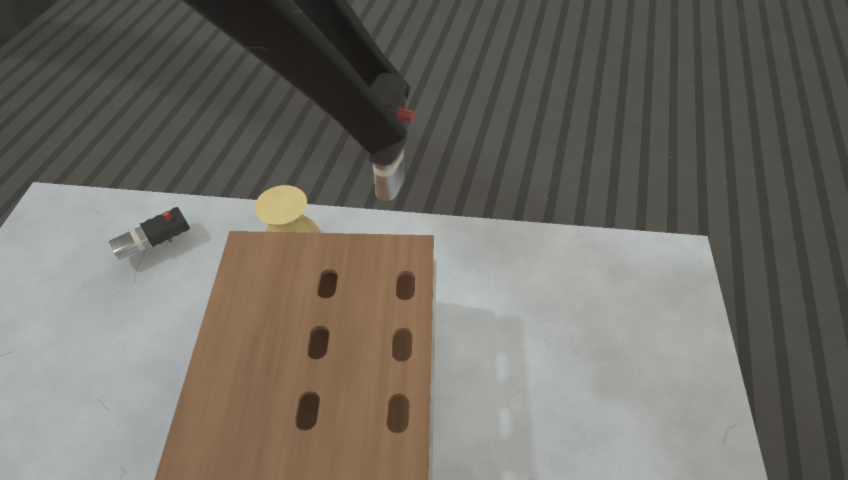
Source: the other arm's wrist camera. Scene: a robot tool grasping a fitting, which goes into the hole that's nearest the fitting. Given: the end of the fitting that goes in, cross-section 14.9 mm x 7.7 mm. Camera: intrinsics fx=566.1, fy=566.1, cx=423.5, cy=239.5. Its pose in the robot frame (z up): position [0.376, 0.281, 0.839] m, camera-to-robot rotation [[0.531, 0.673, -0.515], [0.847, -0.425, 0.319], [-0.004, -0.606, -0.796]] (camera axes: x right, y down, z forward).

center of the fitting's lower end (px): [390, 187]
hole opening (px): [405, 285]
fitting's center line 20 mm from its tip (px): [387, 146]
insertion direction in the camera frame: [0.00, 0.61, 0.80]
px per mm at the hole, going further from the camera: 1.8
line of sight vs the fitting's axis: 44°
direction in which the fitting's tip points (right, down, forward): [0.00, 0.62, 0.78]
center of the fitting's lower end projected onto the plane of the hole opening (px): [397, 281]
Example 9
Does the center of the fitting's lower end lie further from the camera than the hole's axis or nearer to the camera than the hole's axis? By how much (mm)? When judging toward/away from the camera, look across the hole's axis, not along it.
2.4 mm further
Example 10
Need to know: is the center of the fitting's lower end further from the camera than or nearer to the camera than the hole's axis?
further
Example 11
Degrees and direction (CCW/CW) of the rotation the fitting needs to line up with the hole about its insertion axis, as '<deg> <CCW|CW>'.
18 CCW
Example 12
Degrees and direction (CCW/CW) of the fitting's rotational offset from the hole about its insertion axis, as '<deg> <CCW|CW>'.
18 CW
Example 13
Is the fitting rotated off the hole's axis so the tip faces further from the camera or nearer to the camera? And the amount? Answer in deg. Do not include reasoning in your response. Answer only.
1° nearer
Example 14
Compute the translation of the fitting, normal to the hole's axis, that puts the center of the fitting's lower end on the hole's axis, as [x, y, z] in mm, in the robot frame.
[3.9, 2.1, 0.0]
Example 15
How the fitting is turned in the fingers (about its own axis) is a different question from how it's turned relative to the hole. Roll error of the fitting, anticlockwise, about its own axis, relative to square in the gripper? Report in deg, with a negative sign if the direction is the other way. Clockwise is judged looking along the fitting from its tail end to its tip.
-19
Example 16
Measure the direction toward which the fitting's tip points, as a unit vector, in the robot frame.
[0.02, -0.02, -1.00]
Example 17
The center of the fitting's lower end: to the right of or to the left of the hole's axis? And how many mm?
3.7 mm left
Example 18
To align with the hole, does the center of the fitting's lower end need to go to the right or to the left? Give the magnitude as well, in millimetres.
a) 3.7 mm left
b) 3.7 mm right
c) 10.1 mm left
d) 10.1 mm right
b
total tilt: 1°
